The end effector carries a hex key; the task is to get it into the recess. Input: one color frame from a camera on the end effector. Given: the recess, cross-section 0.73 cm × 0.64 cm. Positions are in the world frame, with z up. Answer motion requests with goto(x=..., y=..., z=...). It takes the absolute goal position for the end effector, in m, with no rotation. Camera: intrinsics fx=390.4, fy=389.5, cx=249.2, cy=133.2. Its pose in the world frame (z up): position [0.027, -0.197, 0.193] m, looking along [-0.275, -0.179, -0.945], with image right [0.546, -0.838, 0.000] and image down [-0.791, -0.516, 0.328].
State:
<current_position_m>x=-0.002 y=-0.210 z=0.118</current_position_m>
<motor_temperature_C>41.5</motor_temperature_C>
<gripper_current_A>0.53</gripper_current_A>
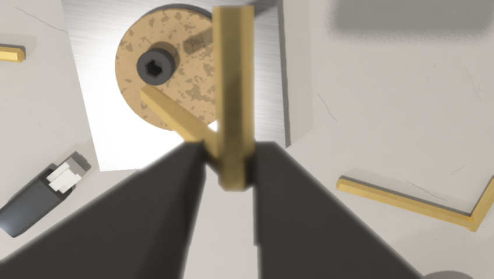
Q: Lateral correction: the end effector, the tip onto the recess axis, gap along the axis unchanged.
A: goto(x=-0.001, y=-0.204, z=0.118)

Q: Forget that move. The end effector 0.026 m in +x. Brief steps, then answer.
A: Now at x=-0.002 y=-0.210 z=0.118
Move by x=0.026 y=0.000 z=0.000
x: -0.002 + 0.026 = 0.024
y: -0.210 + 0.000 = -0.210
z: 0.118 + 0.000 = 0.118
=> goto(x=0.024, y=-0.210, z=0.118)
